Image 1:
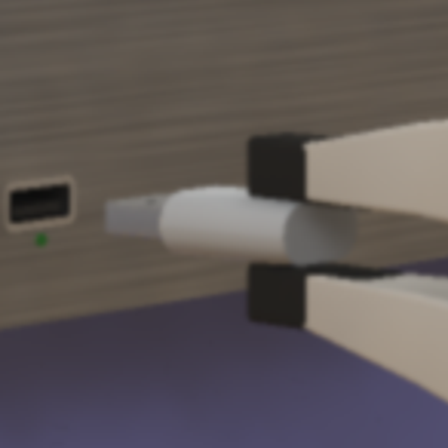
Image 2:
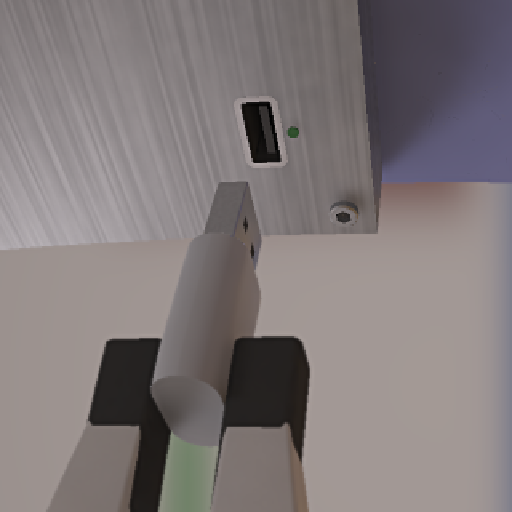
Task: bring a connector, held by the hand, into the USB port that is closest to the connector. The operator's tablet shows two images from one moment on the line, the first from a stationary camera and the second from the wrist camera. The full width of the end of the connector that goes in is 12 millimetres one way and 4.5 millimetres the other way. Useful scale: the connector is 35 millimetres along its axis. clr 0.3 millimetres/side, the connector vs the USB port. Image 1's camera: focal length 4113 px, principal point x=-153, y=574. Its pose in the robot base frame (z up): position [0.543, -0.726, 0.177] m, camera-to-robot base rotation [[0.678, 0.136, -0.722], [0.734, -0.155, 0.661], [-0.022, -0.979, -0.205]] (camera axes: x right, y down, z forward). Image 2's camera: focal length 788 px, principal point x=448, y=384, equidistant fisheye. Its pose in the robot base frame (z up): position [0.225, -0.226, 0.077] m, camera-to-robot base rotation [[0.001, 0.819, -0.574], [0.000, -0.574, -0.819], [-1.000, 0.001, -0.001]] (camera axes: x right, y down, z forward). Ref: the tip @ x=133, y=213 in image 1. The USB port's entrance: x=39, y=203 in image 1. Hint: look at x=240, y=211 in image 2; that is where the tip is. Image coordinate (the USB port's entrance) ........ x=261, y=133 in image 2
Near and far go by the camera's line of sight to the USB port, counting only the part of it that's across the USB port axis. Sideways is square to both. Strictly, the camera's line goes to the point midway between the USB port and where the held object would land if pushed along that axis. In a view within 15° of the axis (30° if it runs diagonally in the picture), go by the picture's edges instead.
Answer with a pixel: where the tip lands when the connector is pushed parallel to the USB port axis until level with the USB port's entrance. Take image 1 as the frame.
x=39, y=204
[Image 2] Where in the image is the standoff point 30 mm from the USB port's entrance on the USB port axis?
x=226, y=265
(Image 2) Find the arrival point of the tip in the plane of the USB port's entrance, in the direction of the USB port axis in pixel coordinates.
x=261, y=133
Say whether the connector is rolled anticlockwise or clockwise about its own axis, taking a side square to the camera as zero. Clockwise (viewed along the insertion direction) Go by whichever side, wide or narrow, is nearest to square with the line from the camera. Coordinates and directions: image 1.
Anticlockwise
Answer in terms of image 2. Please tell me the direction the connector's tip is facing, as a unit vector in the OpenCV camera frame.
[0.00, -0.82, 0.57]
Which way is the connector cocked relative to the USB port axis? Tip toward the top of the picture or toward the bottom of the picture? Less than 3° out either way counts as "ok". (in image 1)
ok
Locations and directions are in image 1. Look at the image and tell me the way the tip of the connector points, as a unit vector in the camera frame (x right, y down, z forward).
[-0.68, -0.13, 0.72]
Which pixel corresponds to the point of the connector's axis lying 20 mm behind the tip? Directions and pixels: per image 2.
x=215, y=316
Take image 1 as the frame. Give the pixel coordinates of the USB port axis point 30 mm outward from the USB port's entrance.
x=192, y=218
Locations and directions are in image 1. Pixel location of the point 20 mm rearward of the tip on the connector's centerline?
x=238, y=223
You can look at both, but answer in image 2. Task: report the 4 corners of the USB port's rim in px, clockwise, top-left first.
x=239, y=103, x=270, y=101, x=281, y=161, x=252, y=163
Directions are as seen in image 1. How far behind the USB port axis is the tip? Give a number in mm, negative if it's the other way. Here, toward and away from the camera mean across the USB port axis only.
-0.2
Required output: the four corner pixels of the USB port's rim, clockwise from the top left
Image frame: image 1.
x=9, y=190, x=69, y=182, x=70, y=216, x=9, y=225
